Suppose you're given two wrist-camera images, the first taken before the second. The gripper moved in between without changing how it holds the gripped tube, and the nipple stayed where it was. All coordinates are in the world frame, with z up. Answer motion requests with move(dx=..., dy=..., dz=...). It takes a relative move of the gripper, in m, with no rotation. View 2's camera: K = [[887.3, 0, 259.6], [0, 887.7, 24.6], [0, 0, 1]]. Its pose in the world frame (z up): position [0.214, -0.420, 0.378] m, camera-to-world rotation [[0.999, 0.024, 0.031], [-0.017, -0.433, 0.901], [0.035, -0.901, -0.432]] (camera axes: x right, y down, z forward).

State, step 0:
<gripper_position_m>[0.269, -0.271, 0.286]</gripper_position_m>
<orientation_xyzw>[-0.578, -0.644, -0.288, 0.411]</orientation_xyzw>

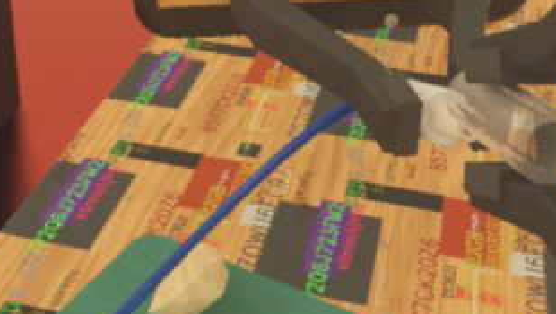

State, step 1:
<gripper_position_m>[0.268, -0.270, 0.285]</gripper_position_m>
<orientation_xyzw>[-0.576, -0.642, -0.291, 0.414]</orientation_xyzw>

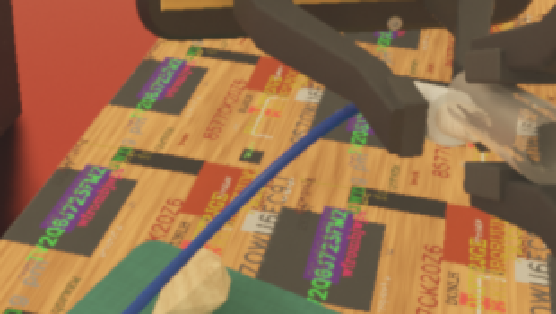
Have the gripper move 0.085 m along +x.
move(dx=0.085, dy=0.000, dz=0.000)
